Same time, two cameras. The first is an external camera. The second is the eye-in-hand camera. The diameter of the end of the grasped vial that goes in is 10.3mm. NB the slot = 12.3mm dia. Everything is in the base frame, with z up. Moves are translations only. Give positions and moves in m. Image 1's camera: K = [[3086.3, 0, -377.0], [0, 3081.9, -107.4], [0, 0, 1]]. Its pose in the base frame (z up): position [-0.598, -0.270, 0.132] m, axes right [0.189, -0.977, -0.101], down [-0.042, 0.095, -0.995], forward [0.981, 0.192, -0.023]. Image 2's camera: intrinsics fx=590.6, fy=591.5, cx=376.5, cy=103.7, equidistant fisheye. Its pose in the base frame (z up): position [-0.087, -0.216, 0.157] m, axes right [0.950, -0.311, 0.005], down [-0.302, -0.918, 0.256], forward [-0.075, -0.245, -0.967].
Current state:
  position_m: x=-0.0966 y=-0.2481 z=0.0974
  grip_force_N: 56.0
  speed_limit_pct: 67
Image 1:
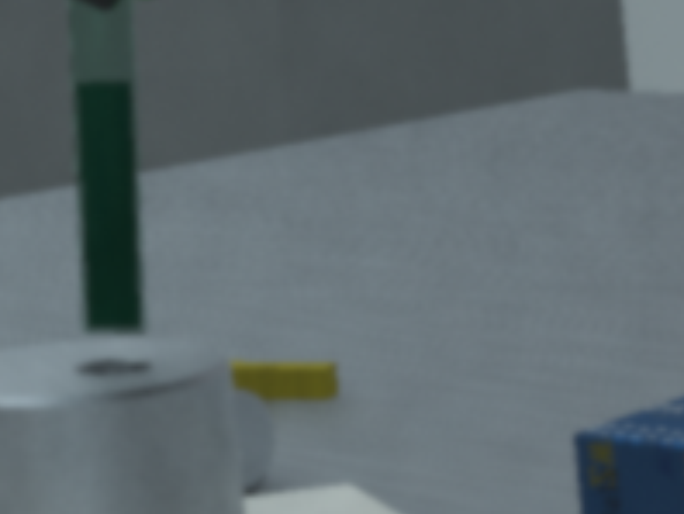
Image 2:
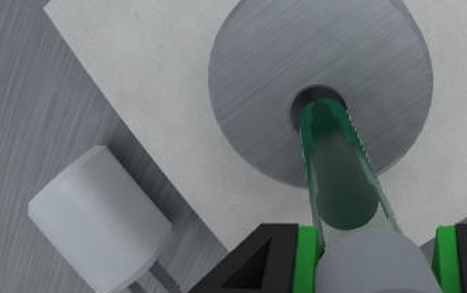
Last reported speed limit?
67%
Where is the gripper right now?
x=-0.0966 y=-0.2481 z=0.0974
